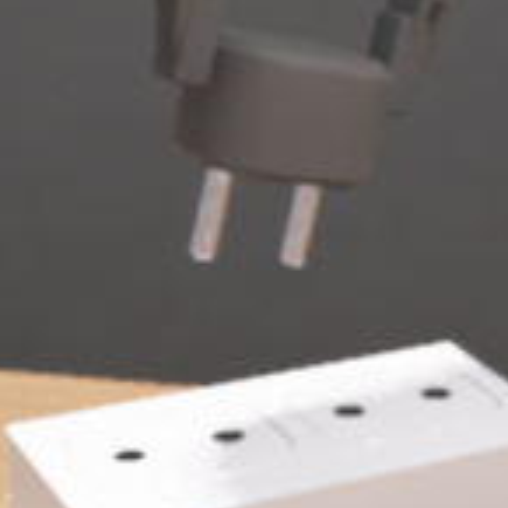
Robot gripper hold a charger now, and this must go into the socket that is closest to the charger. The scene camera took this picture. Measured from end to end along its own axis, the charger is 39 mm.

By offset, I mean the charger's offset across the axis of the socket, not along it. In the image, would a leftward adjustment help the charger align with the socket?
Yes
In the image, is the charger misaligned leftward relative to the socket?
No
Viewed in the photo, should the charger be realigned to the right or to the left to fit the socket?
Left
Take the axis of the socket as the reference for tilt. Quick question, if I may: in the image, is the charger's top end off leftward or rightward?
It is off 13.4° rightward.
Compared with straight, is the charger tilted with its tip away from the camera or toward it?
It's tilted with its tip toward the camera.
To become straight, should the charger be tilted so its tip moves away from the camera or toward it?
It should be tilted so its tip moves away from the camera.
